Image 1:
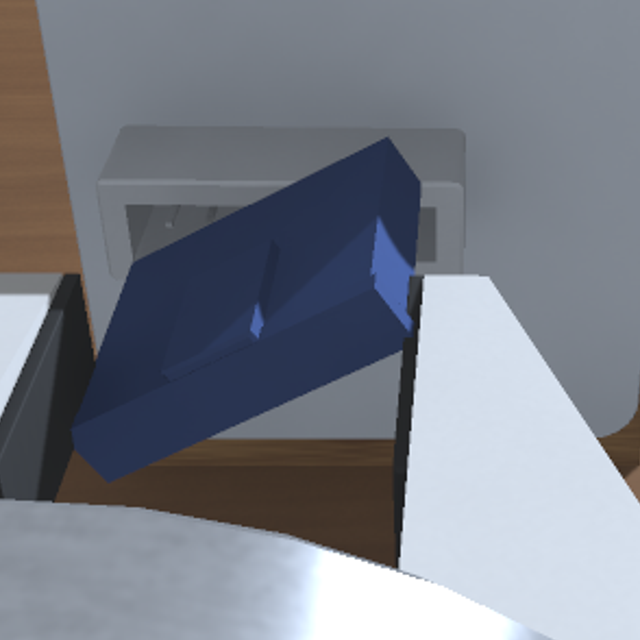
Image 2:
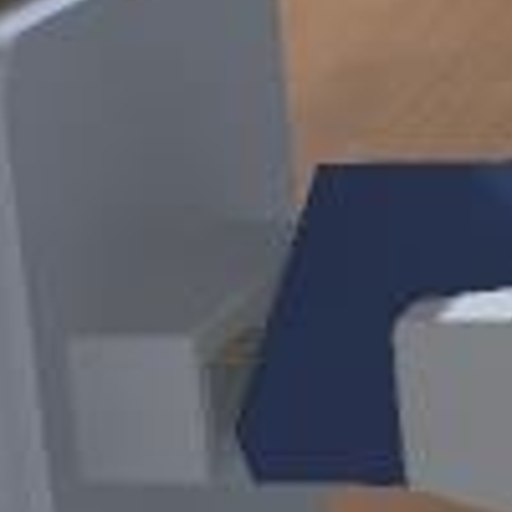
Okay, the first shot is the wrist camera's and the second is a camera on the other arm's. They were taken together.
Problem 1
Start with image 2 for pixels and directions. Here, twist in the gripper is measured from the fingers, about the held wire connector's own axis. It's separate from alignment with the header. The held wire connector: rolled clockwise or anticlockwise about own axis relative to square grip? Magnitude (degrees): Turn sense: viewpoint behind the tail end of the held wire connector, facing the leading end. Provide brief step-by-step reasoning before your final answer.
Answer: Across its leading end, its midline runs from (242, 457) to (324, 189)
Square in the fingers, that would run from (223, 373) to (339, 269)
So it's rolled about 30° anticlockwise
Answer: 30° anticlockwise

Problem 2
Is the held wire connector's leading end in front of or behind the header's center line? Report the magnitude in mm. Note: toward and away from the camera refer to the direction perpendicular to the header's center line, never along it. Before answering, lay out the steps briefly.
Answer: Image 2: leading end at (284, 319), header at (274, 345)
Image 1: leading end at (275, 222), header at (283, 234)
Let g be the gap along the axis, d the offset away from image 2's camera, and s the offset downward in image 2
s ≈ -2.3 mm
In image 2 it looks 0.9 mm out along the axis: 0.94 g + 0.33 d = 0.9
In image 1 it looks -1.1 mm across the axis (right is positive): 1.0 d - 0.05 s = -1.1
Solving: g = 1.4 mm, d = -1.2 mm
Answer: 1.2 mm in front

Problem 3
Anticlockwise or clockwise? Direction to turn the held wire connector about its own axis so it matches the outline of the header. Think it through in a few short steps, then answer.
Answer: Across its leading end, its midline runs from (242, 457) to (324, 189)
Matched to the header, that would run from (223, 373) to (339, 269)
So it's rolled about 30° anticlockwise
Answer: clockwise
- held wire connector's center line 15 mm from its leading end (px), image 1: (254, 311)
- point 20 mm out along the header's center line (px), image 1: (256, 356)
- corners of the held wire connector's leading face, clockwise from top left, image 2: (315, 163), (333, 215), (251, 483), (232, 431)
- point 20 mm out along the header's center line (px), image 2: (492, 345)
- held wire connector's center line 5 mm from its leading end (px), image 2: (338, 318)
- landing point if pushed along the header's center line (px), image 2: (270, 319)
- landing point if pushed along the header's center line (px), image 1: (277, 214)
